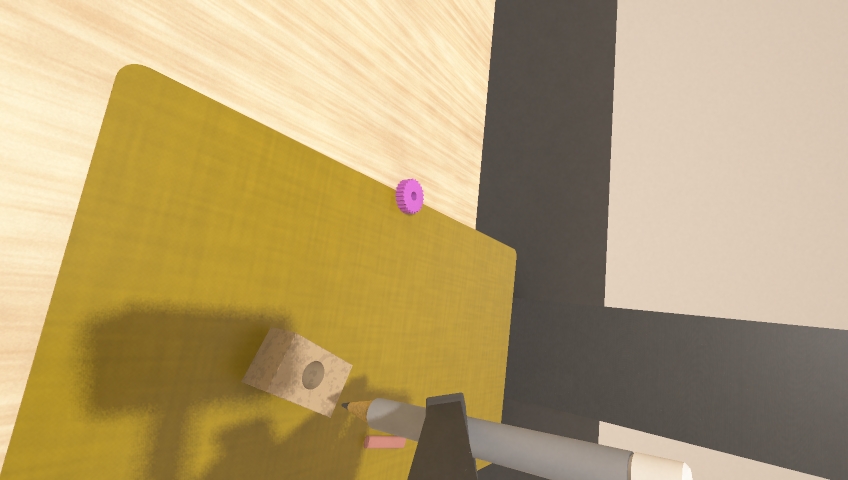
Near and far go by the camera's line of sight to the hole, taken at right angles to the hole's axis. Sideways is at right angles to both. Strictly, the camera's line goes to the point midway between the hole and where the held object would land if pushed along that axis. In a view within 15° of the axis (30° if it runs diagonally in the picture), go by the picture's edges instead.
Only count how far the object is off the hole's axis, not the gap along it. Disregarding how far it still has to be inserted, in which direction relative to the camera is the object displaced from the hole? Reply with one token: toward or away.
toward

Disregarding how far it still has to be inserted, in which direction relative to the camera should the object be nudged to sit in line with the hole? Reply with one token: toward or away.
away

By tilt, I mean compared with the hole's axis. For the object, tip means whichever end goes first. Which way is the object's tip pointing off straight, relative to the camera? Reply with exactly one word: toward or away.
away

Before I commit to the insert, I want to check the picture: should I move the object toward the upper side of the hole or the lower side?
Move it toward the upper side in the picture.

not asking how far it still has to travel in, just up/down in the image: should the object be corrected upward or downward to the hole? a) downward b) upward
b

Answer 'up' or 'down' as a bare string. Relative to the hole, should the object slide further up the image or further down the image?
up

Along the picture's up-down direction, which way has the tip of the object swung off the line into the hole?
Downward

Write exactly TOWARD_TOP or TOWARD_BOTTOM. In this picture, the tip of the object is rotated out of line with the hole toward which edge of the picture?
TOWARD_BOTTOM
